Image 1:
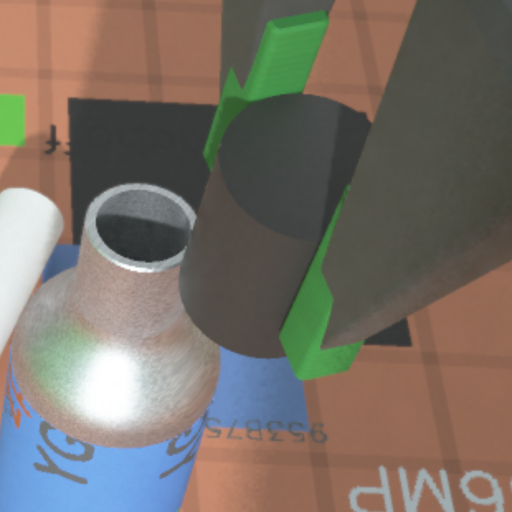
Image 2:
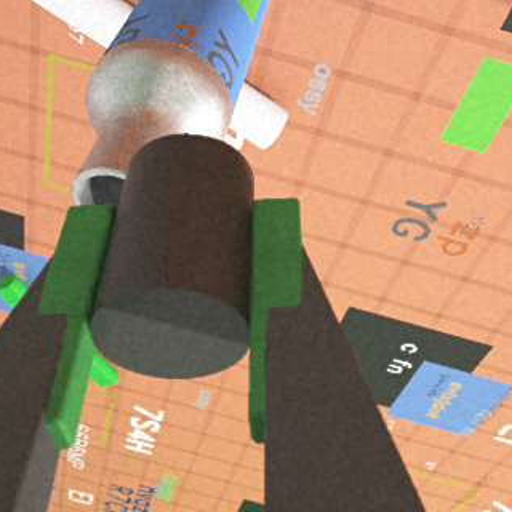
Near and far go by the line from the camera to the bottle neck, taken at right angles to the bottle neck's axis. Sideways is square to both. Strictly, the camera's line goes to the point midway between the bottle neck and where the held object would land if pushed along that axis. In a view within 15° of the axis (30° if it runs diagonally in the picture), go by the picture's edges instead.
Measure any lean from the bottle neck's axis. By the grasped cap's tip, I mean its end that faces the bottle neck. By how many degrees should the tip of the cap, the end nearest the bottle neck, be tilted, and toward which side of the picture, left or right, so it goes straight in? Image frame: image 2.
9° to the right

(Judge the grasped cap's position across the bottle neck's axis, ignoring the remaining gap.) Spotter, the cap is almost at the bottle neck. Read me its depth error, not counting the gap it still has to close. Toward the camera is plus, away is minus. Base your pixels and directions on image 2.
+17.1 mm

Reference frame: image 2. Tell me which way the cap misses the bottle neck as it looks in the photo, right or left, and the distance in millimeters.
Right, 11.8 millimeters

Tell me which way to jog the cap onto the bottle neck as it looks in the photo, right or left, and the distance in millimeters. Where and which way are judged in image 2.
Left, 11.8 millimeters
